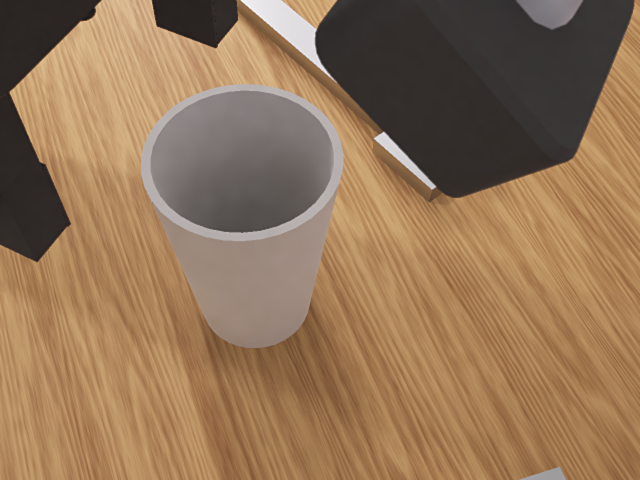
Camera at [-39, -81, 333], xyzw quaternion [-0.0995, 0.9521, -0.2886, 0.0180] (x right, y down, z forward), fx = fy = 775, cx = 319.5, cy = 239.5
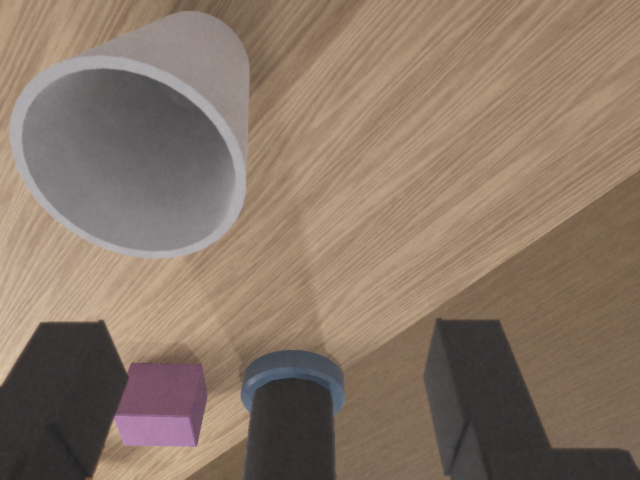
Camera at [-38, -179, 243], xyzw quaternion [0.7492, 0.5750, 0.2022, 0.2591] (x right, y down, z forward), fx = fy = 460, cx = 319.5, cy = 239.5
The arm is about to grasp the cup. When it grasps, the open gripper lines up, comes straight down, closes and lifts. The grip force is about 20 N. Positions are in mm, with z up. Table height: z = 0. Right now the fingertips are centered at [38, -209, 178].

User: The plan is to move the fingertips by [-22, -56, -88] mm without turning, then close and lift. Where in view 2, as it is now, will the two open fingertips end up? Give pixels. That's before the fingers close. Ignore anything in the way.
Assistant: [28, 140] and [218, 139]

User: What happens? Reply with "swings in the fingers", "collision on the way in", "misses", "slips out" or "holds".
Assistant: collision on the way in

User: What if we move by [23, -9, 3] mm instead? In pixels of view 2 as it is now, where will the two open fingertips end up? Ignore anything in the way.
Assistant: [129, 423] and [404, 421]

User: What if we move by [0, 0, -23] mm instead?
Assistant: [148, 277] and [411, 276]

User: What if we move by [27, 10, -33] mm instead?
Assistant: [228, 311] and [450, 310]

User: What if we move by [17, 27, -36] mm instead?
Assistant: [273, 272] and [505, 271]
